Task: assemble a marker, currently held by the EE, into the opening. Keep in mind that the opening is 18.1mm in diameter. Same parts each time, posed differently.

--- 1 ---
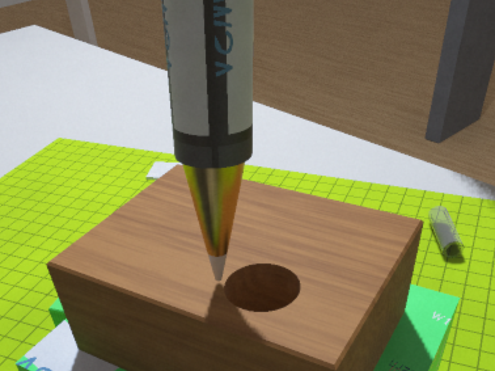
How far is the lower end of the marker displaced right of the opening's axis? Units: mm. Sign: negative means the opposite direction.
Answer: -10

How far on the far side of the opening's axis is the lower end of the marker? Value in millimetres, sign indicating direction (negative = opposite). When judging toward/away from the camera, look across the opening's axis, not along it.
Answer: +2

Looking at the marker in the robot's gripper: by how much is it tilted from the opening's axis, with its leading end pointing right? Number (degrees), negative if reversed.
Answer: -3

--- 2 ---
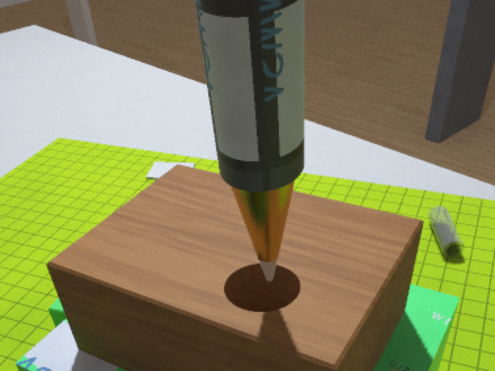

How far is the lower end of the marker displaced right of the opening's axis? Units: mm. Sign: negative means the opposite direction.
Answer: +2

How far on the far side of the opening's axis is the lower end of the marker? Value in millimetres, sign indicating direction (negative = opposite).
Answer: -2

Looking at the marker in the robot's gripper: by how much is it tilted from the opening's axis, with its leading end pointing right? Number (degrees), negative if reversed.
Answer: +2

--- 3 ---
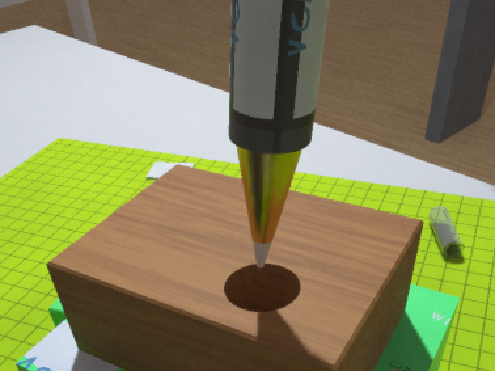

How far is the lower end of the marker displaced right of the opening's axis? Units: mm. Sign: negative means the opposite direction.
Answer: 0

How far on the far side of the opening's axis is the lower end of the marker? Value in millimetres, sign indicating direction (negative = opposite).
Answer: 0

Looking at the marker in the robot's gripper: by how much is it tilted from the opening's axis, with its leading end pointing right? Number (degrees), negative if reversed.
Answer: -5

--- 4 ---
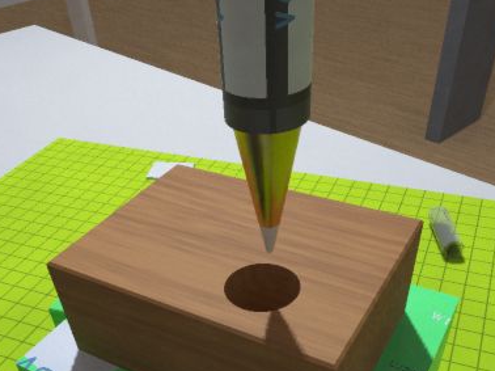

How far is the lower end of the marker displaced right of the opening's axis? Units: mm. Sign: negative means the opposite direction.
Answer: +2

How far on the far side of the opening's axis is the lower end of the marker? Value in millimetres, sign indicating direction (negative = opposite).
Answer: 0

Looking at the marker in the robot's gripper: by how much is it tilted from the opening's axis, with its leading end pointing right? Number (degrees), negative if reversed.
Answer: 0

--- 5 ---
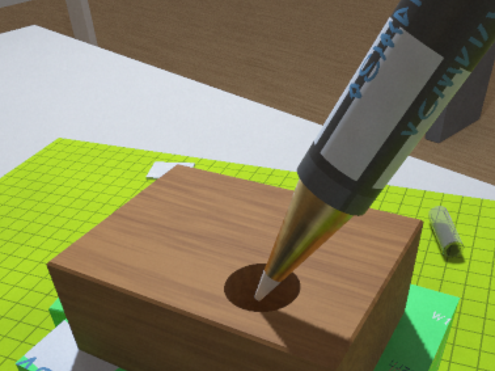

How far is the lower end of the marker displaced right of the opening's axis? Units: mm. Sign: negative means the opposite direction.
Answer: -1

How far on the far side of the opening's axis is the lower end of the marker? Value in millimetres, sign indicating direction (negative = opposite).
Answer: -6

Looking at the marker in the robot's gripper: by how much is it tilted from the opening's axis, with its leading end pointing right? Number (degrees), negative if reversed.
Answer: -30

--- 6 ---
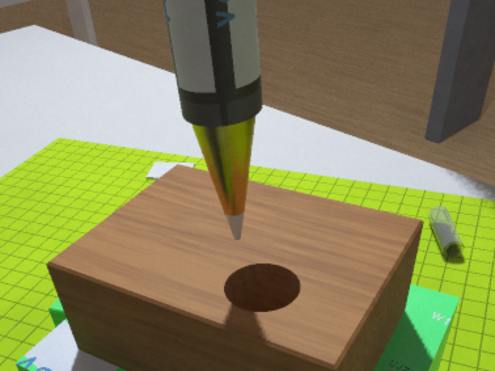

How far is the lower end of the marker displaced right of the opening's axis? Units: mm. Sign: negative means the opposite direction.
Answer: -5

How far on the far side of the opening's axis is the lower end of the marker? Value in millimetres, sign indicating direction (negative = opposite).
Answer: +7

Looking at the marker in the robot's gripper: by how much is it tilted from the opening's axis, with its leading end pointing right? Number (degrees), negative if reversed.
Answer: +2
